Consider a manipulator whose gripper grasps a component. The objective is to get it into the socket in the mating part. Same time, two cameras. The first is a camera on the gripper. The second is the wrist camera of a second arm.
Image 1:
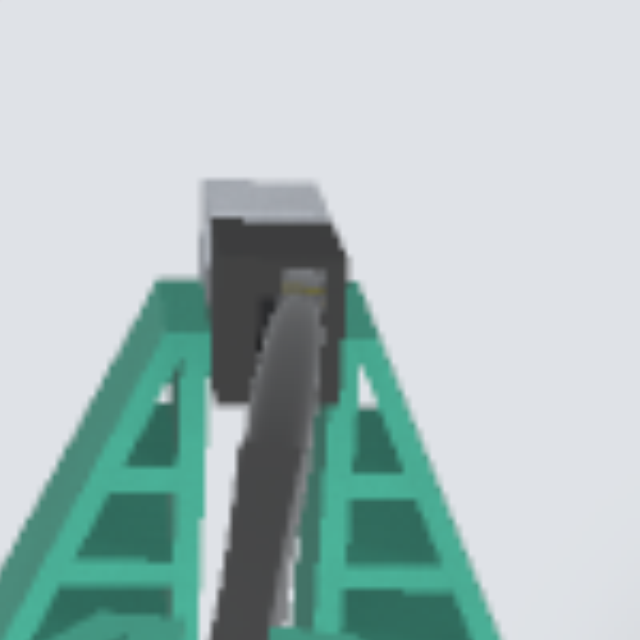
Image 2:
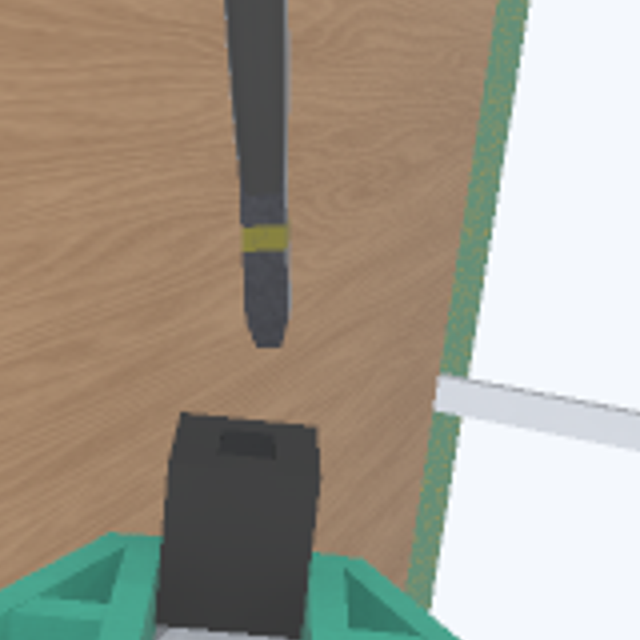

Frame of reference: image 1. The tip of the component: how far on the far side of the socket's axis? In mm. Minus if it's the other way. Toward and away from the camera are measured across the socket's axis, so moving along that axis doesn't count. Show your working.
Image 1: leading end at (303, 294), socket at (281, 333)
Image 2: leading end at (270, 343), socket at (247, 443)
Let g be the gap along the axis, d the offset away from image 1's camera, and s the offset to the right in image 1
s ≈ 2.8 mm
In image 1 it looks -2.6 mm out along the axis: 0.31 g + 0.95 d - 0.02 s = -2.6
In image 2 it looks 8.0 mm out along the axis: 0.96 g - 0.28 d + 0.1 s = 8.0
Solving: g = 6.6 mm, d = -4.8 mm
=> -4.8
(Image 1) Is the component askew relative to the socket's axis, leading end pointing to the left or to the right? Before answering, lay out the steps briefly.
Leading end at (303, 294)
50 mm back along its center line: (268, 502)
If it were straight, that would be at (378, 514)
The difference has a component of 101.3 px to the left
At about 15.44 px/mm, that's 101.3 / 15.44 = 6.6 mm
Its tail end leans asin(6.6 / 50) = 8° that way, so its leading end points to the right
=> Right
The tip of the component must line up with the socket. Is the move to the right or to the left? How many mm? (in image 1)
Left, 2.8 mm
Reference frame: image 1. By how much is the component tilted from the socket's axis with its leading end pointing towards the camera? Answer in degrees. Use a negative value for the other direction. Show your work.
Leading end at (303, 294)
50 mm back along its center line: (268, 502)
If it were straight, that would be at (378, 514)
The difference has a component of 41.7 px nearer to the camera
At about 14.29 px/mm, that's 41.7 / 14.29 = 2.9 mm
Its tail end leans asin(2.9 / 50) = 3° that way, so its leading end points further from the camera
=> -3
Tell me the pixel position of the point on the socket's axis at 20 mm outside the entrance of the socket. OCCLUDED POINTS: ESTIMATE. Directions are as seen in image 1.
(303, 408)
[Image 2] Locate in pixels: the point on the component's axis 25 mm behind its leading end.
(257, 7)
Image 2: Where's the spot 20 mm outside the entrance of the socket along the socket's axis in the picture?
(274, 179)
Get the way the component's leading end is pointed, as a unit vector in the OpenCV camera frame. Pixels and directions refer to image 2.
[0.04, 0.94, 0.33]
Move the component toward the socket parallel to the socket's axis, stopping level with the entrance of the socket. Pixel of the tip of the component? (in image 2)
(261, 424)
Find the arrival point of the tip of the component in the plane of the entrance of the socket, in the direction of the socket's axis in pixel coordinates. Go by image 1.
(296, 272)
